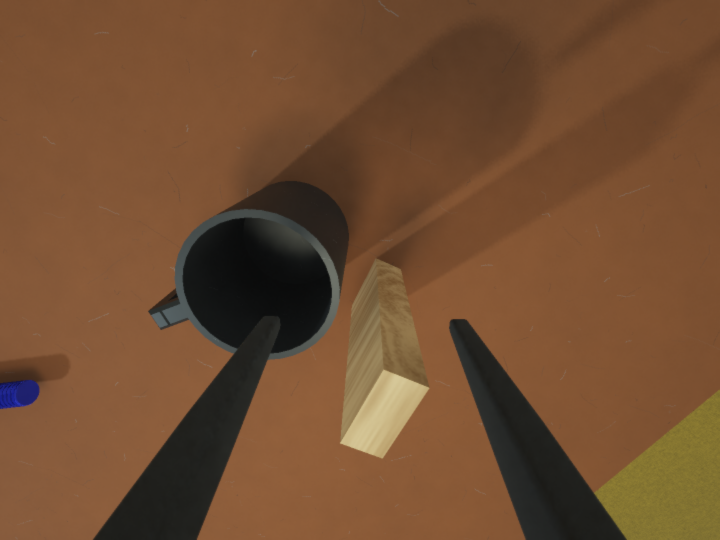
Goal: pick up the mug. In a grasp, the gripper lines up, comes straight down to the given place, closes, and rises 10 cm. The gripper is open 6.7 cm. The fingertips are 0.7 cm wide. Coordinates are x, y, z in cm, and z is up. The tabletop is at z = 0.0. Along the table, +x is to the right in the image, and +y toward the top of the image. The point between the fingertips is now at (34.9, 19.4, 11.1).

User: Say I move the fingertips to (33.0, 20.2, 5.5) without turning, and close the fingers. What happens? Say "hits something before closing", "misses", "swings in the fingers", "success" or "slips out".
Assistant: success

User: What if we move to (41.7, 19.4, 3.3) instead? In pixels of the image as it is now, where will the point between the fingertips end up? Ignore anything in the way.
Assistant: (480, 258)

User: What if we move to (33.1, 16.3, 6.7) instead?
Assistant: (331, 332)
